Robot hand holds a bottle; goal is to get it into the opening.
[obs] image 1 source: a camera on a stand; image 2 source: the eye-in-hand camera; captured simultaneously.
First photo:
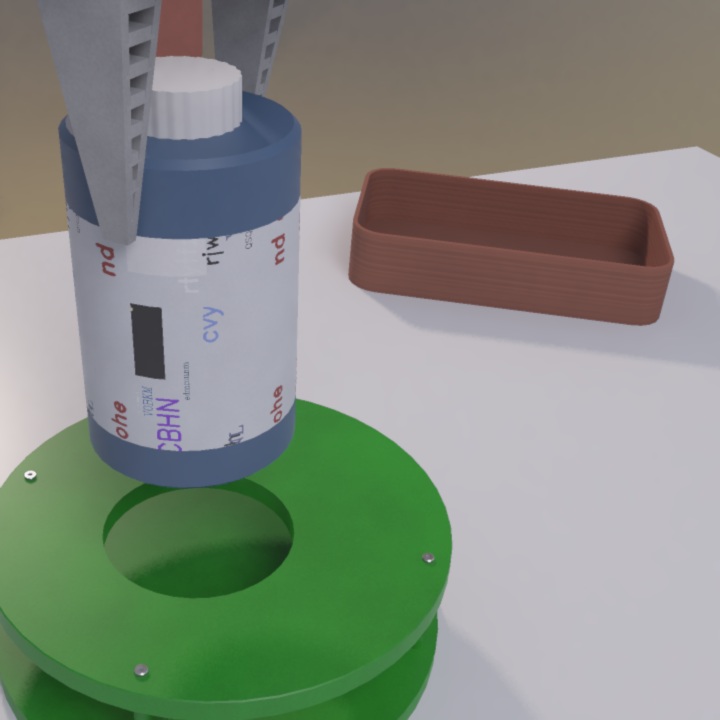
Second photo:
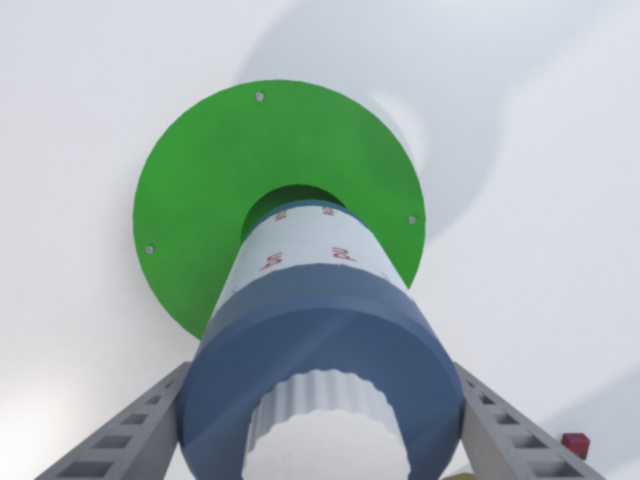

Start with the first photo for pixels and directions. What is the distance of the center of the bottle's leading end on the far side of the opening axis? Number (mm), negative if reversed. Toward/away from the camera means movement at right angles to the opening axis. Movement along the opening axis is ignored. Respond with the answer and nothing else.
-4.5
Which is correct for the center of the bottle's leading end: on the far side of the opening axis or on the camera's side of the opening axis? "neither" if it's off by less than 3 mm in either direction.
camera's side
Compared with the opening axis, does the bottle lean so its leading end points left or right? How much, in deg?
1.9° right
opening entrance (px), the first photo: (199, 529)
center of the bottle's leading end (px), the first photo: (193, 429)
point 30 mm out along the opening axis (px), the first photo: (199, 459)
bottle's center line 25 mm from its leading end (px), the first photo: (191, 360)
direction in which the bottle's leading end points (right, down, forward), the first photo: [-0.05, 0.85, 0.52]
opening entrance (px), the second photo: (299, 242)
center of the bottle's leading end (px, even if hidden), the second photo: (310, 268)
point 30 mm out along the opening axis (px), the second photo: (299, 259)
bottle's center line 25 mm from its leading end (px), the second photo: (312, 291)
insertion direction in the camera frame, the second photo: [-0.05, -0.25, 0.97]
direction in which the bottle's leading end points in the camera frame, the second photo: [-0.05, -0.29, 0.96]
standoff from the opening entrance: 45.4 mm
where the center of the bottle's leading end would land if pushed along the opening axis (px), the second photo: (308, 242)
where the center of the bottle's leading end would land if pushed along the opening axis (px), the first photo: (193, 539)
